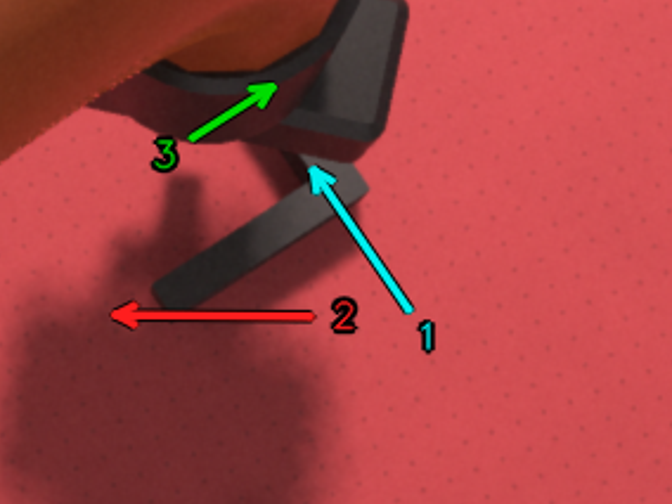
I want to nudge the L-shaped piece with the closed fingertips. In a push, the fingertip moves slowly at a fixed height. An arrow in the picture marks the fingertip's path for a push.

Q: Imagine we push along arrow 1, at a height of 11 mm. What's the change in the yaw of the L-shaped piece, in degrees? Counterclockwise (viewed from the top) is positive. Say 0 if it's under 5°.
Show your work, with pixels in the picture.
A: The push goes from (408, 309) to (313, 170).
In the picture, it goes mostly up.
The center of mass is at (270, 198).
The push's line passes right of the center of mass.
Pushing up, right of the center of mass, turns it counterclockwise.
Answer: 27
